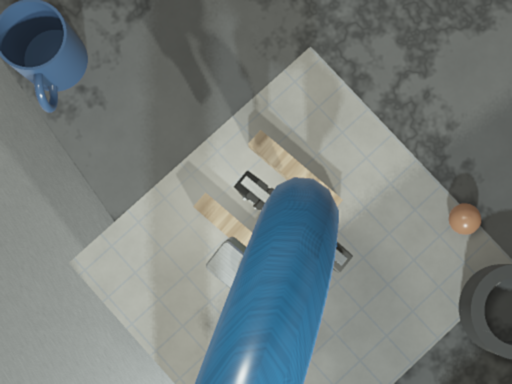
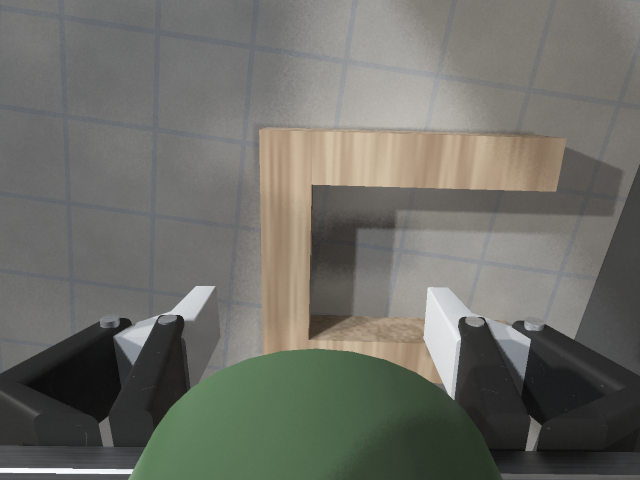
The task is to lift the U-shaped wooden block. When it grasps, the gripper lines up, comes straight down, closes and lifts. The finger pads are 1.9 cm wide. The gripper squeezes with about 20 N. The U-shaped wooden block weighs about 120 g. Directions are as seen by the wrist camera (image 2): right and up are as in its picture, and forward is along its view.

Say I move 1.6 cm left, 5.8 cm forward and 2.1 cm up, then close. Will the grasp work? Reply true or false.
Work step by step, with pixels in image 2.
Open fingertips: (214, 246) and (359, 247)
Their height above the table: 2.0 cm
Way in: clear.
The fingers overlap it by 0.6 cm from their tips.
Width at the pads: 2.2 cm
Once gripped, the pads press on it head-on.
Weight: about 120 g
Center of mass: (371, 259), 4.2 cm horizontally from the middle of where it's gripped
The pads can hold that.
Answer: true

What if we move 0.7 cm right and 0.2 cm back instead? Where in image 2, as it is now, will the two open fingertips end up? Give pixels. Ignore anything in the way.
(237, 315) and (447, 316)

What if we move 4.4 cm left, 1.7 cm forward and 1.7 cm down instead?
(110, 350) and (293, 351)

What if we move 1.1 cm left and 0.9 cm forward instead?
(193, 308) and (387, 309)

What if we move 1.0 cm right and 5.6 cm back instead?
(199, 362) and (550, 365)

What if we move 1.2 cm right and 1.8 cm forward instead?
(261, 304) and (444, 305)

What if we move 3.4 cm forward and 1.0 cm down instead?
(238, 322) and (404, 323)

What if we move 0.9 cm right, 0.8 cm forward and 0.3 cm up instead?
(250, 299) and (446, 300)
